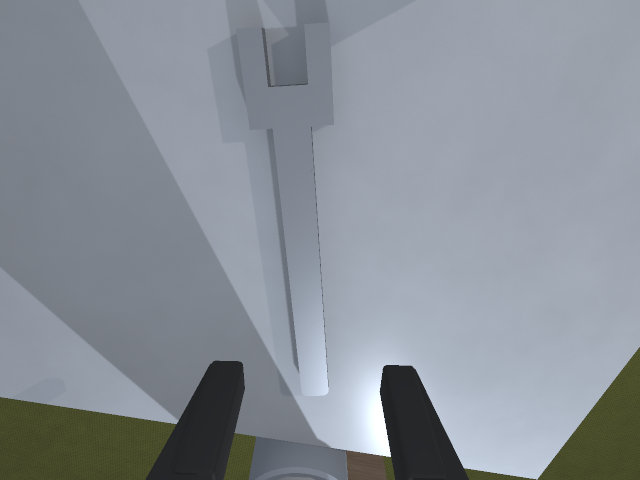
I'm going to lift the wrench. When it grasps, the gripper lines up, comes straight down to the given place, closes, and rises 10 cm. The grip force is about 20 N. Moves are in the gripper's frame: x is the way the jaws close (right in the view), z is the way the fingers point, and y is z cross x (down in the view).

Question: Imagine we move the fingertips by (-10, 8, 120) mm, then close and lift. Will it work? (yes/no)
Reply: yes
